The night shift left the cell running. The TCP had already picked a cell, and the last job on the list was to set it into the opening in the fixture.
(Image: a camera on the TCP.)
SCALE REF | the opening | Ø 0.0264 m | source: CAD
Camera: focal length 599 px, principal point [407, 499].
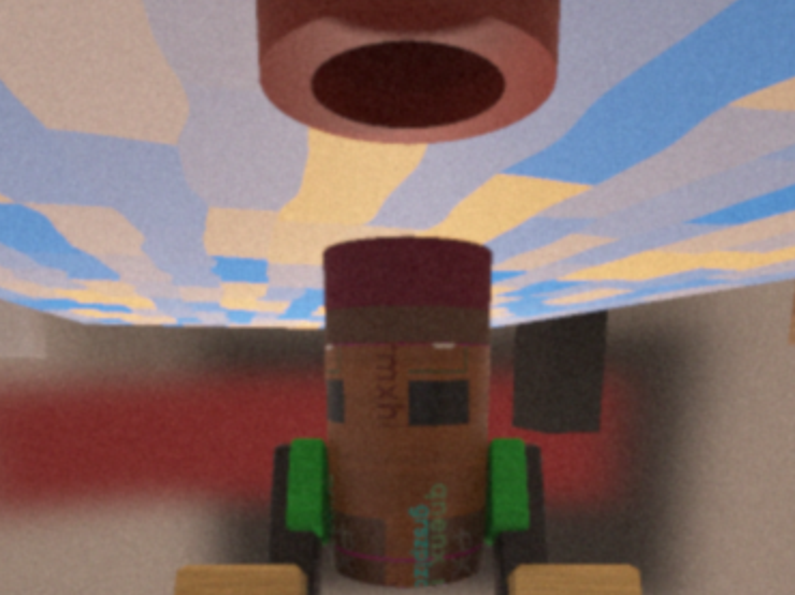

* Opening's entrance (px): [407, 91]
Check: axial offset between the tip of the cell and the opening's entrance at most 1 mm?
No
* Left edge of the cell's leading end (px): [323, 252]
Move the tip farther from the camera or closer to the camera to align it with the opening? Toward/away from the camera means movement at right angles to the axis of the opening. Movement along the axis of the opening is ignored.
Closer
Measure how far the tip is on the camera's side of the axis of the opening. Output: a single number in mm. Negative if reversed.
-6
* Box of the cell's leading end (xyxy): [322, 233, 492, 266]
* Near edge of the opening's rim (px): [408, 40]
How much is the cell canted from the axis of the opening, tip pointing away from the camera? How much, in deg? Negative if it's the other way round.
0
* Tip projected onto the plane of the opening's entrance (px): [407, 110]
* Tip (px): [407, 252]
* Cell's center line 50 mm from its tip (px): [407, 562]
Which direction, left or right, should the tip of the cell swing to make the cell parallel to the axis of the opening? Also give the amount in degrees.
0 degrees
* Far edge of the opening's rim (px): [407, 129]
